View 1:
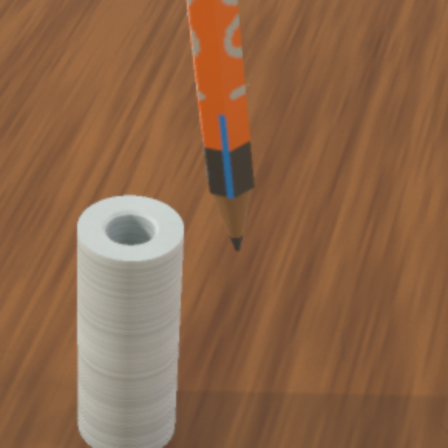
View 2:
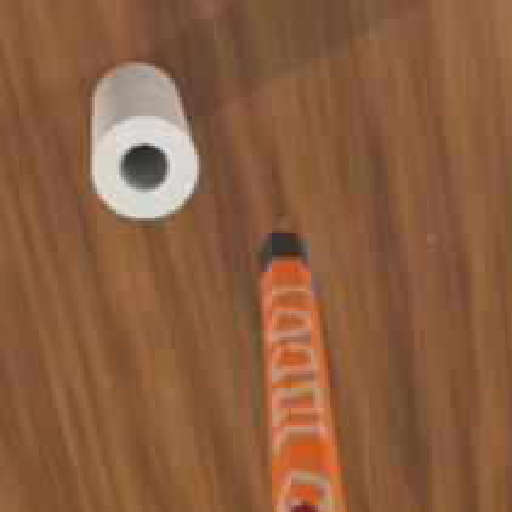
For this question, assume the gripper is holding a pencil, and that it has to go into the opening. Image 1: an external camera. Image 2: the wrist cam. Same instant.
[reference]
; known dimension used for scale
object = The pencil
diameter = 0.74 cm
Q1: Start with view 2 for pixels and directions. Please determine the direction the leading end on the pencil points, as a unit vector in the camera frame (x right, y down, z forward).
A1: [0.10, -0.43, 0.90]

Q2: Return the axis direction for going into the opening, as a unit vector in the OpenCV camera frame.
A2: [0.00, -0.34, 0.94]

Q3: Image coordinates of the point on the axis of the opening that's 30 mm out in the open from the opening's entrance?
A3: (153, 231)

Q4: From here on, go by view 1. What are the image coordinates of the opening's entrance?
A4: (130, 227)

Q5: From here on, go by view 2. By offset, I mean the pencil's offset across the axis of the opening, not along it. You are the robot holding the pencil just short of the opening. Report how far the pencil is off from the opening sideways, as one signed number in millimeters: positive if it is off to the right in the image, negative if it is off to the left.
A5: +18.3 mm

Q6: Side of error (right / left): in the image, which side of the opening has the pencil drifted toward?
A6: Right

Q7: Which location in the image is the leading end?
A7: (279, 214)

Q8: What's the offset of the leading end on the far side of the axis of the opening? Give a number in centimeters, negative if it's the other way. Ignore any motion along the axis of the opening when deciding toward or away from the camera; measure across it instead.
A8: 1.14

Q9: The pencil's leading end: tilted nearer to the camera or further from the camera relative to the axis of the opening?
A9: Nearer

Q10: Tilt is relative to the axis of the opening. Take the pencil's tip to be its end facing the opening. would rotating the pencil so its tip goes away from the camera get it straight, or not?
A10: yes

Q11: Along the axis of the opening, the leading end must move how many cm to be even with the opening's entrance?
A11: 0.76 cm

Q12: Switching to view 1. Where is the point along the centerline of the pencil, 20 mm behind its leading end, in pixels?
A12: (226, 144)

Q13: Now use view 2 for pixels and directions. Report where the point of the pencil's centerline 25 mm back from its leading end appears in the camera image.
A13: (287, 290)

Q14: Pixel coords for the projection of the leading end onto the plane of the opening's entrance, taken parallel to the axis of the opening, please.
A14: (272, 199)

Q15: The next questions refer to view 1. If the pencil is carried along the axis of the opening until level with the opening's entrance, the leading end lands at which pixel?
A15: (234, 288)

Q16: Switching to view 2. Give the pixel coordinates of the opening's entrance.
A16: (145, 168)

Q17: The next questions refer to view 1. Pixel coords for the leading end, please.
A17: (237, 249)
